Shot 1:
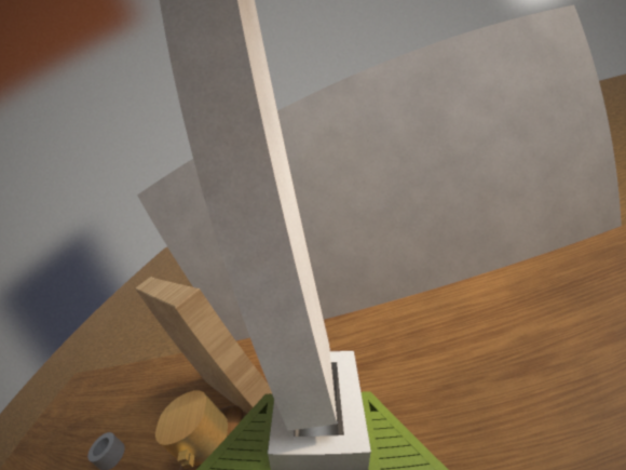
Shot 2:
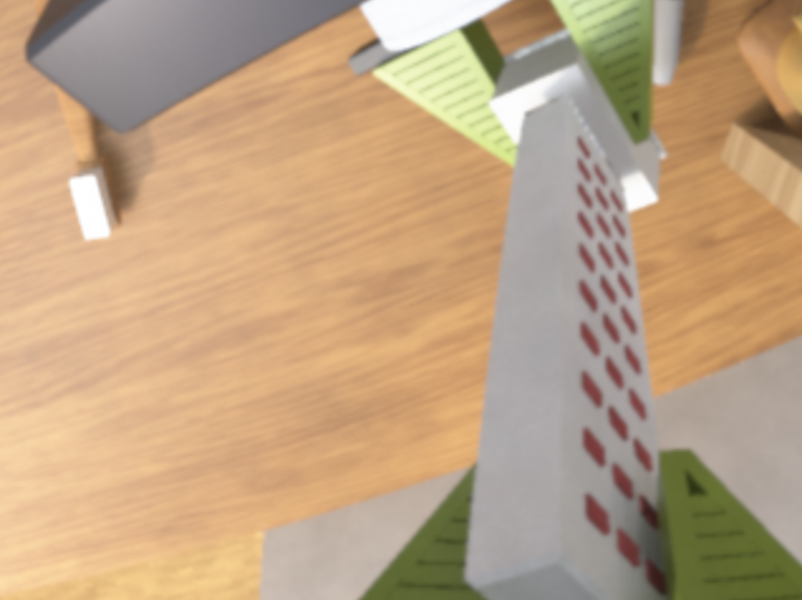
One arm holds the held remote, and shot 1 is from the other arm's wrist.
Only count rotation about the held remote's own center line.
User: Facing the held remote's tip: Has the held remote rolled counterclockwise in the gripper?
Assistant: no
